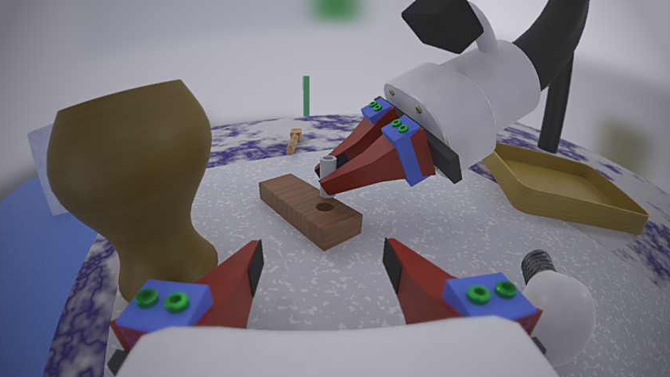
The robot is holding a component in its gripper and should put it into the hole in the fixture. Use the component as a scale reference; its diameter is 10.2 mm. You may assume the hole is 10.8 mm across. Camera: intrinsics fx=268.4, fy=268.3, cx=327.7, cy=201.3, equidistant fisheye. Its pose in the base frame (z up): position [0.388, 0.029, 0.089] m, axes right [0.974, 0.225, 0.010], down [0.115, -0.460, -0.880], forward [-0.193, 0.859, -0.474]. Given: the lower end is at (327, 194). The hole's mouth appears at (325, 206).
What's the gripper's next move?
Move the component 1.6 mm left and 14.2 mm toward the camera. Then push it straight in.

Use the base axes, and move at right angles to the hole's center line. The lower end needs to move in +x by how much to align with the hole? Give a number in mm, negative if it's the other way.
1.7

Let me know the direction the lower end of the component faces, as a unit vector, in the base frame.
[0.00, 0.00, -1.00]

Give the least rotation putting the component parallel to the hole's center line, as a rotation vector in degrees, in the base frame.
[0, 0, 0]

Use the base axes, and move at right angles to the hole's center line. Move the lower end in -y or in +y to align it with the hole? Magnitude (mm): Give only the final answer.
-y, 14.2 mm

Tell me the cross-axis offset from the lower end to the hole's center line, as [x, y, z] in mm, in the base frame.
[1.7, -14.2, 0.0]

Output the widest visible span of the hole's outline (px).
18 px

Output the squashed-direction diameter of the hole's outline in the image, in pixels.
9 px

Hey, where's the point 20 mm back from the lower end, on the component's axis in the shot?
(328, 165)

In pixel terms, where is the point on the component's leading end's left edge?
(319, 194)

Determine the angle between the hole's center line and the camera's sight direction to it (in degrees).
61°

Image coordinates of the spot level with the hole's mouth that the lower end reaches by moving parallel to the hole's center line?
(327, 195)
